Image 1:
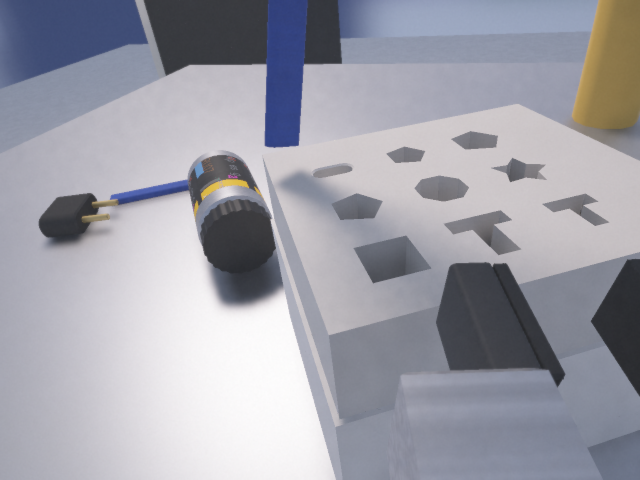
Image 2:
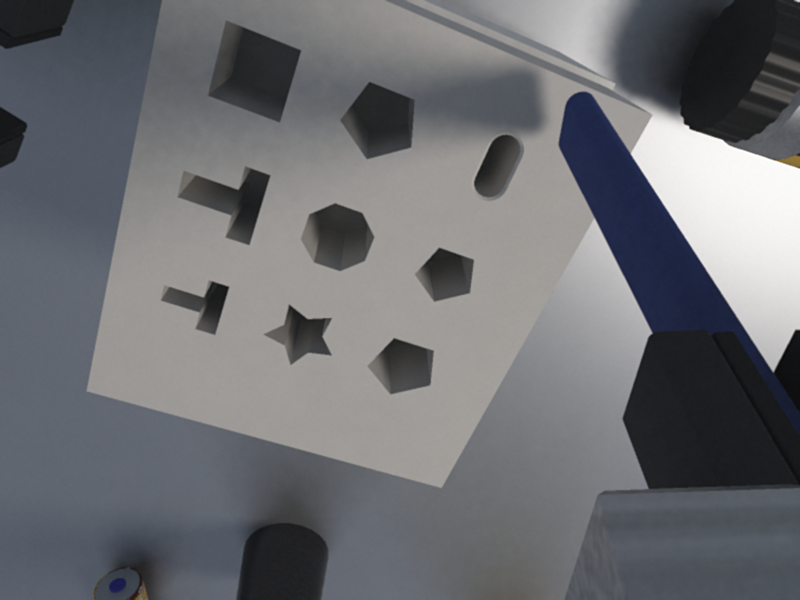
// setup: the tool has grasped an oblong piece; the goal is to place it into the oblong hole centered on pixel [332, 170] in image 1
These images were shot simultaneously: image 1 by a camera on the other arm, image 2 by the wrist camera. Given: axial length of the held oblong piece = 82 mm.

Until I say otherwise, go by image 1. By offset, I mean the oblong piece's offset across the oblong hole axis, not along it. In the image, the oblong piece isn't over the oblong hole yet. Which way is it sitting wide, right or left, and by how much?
Left, 15 mm
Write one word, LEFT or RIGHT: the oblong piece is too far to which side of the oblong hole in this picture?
LEFT
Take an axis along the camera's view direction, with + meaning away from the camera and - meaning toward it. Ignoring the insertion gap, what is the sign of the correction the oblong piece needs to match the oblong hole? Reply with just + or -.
-
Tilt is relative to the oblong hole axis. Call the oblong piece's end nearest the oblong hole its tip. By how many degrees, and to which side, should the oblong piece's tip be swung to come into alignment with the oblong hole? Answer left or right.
11 degrees, right
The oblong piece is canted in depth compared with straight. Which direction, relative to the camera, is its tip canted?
Toward the camera
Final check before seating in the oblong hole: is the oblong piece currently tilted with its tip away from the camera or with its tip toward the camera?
It is tilted with its tip 11° toward the camera.
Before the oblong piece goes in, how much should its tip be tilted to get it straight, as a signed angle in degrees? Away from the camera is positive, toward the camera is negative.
+11°
